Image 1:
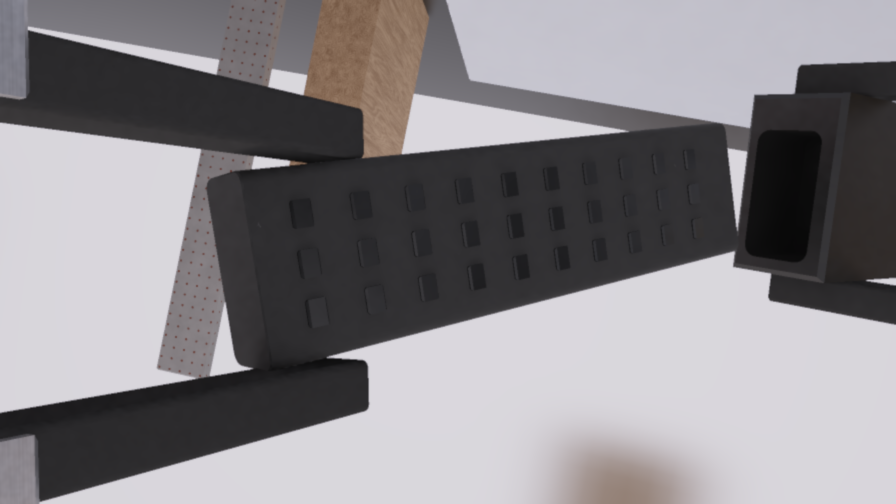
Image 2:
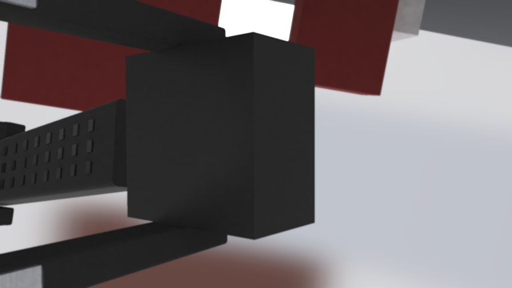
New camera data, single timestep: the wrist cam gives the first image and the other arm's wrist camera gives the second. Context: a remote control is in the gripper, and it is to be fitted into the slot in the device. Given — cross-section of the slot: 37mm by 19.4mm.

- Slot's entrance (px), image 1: x=781, y=195
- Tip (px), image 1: x=704, y=189
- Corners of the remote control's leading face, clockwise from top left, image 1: x=671, y=131, x=725, y=120, x=740, y=251, x=686, y=253
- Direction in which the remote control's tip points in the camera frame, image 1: [0.80, -0.16, 0.57]
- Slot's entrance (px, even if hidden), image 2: x=160, y=145
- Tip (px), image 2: x=133, y=144
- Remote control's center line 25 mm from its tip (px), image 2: x=99, y=152
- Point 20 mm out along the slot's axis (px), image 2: x=125, y=144
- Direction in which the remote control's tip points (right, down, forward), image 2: [0.76, -0.13, -0.63]
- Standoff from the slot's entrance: 26 mm
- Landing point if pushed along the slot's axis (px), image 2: x=176, y=144
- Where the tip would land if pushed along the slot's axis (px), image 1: x=757, y=192

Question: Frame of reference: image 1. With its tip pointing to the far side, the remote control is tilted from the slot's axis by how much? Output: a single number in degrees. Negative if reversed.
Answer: 0

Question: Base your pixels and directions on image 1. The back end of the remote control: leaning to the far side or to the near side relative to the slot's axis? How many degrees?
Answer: 0 degrees

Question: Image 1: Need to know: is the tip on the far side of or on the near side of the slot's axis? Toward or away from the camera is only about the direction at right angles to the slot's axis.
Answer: Far side

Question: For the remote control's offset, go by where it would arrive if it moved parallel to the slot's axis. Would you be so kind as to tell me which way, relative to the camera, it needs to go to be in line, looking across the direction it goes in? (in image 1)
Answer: Toward the camera

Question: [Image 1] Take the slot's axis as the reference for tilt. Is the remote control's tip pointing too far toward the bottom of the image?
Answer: No

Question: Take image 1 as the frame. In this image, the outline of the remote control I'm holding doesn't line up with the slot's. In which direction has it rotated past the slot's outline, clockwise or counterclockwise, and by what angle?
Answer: Counterclockwise, 10°.

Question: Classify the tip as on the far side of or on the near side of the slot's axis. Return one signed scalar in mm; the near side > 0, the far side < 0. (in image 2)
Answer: -8
